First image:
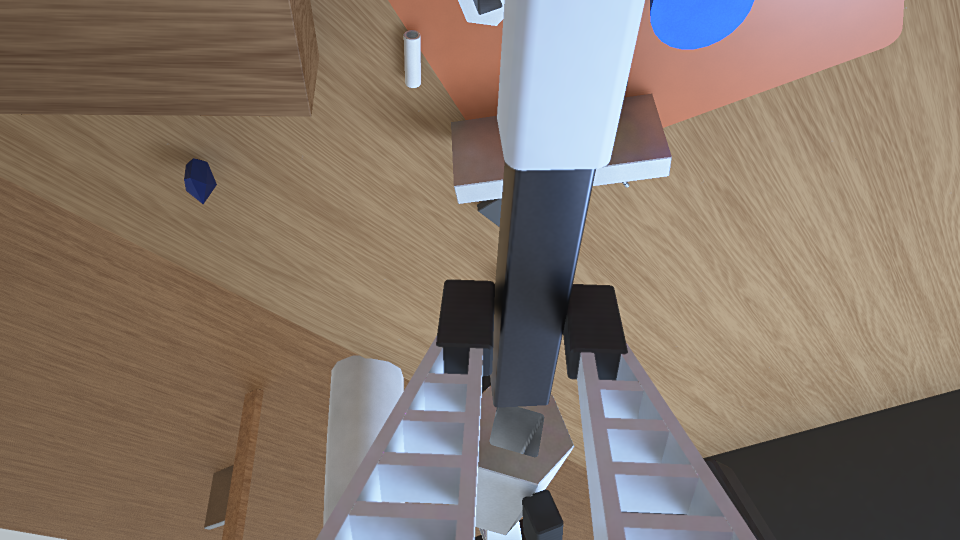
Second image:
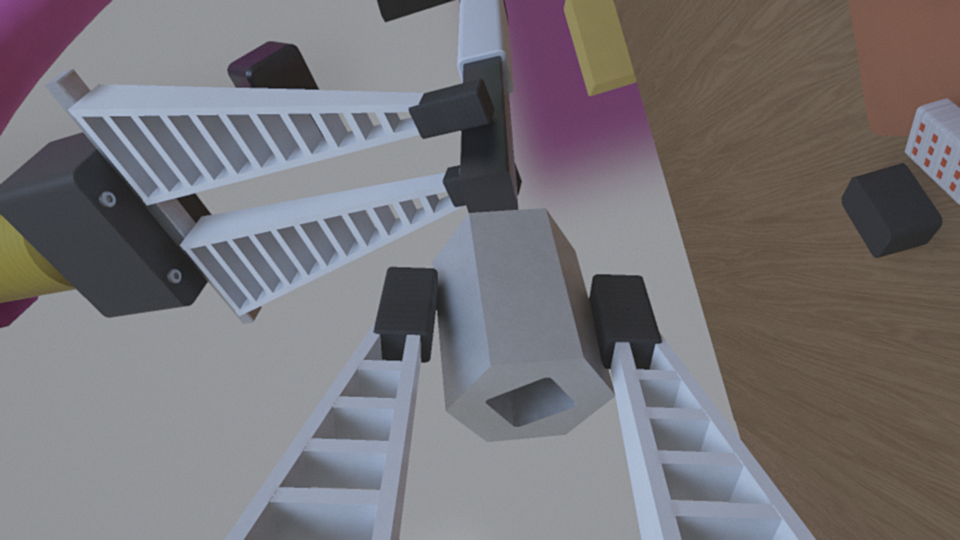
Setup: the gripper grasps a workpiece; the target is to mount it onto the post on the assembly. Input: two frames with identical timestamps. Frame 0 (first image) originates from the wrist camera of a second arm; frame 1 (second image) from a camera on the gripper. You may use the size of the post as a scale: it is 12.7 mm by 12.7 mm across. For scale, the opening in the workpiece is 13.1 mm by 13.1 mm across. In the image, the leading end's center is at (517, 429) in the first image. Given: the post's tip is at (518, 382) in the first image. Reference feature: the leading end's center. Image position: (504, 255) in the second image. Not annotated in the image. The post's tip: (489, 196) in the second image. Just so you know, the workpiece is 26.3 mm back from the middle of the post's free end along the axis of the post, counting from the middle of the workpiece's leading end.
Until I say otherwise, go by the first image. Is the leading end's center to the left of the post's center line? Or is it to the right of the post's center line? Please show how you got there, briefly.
Leading end at (517, 429), post at (518, 382)
Gap along the axis ≈ 26.3 mm
Pushed straight on, it lands at (526, 370)
Its miss has a component of 6.0 px to the right
Scale that way ≈ 4.32 px/mm
Offset = 6.0 / 4.32 = 1.4 mm
=> right
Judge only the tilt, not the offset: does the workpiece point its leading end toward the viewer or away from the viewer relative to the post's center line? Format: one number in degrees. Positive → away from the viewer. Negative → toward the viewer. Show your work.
Leading end at (517, 429)
30 mm back along its center line: (493, 475)
If it were straight, that would be at (509, 482)
The difference has a component of 3.1 px away from the viewer
At about 3.13 px/mm, that's 3.1 / 3.13 = 1.0 mm
Its back end leans asin(1.0 / 30) = 2° that way, so its leading end points toward the viewer
=> -2
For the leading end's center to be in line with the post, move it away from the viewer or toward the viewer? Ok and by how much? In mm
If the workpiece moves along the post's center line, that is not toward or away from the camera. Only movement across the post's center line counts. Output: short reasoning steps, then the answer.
The first image: leading end at (517, 429), post at (518, 382)
The second image: leading end at (504, 255), post at (489, 196)
Let g be the gap along the axis, d the offset away from the first image's camera, and s the offset to the right in the first image
s ≈ 1.4 mm
In the first image it looks 11.9 mm out along the axis: 0.57 g - 0.82 d + 0.01 s = 11.9
In the second image it looks 2.9 mm across the axis (right is positive): 0.9 d - 0.43 s = 2.9
Solving: g = 26.5 mm, d = 3.9 mm
=> 3.9 mm toward
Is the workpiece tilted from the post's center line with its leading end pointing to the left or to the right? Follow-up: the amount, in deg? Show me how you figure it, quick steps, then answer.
Leading end at (517, 429)
30 mm back along its center line: (493, 475)
If it were straight, that would be at (509, 482)
The difference has a component of 16.9 px to the left
At about 3.39 px/mm, that's 16.9 / 3.39 = 5.0 mm
Its back end leans asin(5.0 / 30) = 10° that way, so its leading end points to the right
=> 10° right
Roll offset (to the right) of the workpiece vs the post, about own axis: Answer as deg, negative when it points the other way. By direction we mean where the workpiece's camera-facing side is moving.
-16
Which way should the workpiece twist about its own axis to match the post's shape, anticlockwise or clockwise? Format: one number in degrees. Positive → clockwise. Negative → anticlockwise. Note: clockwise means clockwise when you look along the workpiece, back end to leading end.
16
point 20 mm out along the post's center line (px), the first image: (512, 428)
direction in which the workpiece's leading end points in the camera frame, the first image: [0.19, -0.63, -0.75]
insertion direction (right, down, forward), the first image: [0.03, -0.69, -0.73]
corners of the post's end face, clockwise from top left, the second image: (458, 181), (509, 170), (519, 212), (470, 221)
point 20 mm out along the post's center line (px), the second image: (490, 247)
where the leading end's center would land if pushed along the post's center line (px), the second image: (500, 186)
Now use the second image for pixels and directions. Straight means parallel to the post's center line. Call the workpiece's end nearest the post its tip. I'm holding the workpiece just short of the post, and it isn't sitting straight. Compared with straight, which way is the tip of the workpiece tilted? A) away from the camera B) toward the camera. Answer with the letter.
B
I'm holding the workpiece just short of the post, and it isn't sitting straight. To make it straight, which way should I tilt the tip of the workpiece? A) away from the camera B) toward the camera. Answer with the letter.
A
